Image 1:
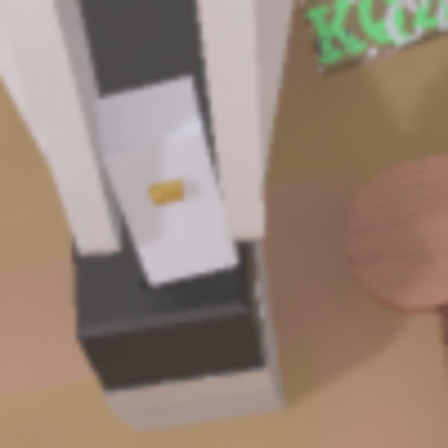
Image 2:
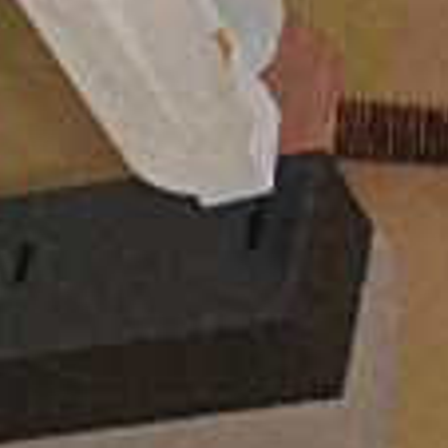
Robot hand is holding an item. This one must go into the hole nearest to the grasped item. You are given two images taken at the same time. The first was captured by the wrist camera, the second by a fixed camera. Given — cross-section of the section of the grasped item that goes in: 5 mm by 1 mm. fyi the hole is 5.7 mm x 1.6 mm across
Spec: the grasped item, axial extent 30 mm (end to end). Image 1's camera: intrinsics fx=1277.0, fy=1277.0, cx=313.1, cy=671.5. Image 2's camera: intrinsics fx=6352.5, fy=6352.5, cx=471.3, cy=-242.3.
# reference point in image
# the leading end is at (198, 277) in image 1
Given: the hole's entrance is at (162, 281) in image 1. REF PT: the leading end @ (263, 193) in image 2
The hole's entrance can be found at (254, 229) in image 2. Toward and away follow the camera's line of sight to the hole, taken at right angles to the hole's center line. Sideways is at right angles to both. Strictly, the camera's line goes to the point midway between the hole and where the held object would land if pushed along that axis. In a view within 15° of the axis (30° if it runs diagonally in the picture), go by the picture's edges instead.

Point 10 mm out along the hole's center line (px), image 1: (145, 234)
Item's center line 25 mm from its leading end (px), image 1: (156, 146)
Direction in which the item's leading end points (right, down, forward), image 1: [0.11, 0.31, 0.95]
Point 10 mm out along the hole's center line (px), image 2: (217, 171)
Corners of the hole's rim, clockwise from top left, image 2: (252, 210), (265, 208), (257, 249), (243, 251)
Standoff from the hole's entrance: 0 mm
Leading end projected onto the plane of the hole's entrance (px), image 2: (264, 194)
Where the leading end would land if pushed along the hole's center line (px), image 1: (198, 277)
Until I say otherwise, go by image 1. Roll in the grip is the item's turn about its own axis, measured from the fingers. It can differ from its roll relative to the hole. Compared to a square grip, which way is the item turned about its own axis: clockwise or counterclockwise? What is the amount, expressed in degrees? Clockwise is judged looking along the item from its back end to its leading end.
Unclear from this view: somewhere between 0° and 27° counterclockwise. A closer look or another angle would help.
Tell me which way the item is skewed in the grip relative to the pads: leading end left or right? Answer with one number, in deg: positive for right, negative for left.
+6
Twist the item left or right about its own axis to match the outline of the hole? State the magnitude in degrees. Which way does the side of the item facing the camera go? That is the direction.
Can't tell exactly from this view: somewhere between 10° left and 17° right. I'd look again from closer, or from another side.
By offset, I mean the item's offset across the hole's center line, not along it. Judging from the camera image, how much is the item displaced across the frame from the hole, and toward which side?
5 mm toward the right
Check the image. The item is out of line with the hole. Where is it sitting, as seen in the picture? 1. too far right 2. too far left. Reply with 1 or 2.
1
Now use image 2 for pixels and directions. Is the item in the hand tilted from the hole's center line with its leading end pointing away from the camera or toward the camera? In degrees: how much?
Can't tell exactly from this view: probably between 8° toward and 20° away. I'd look again from closer, or from another side.
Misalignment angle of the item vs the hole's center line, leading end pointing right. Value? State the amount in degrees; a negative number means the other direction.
0
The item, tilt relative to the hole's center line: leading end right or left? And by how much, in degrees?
0°
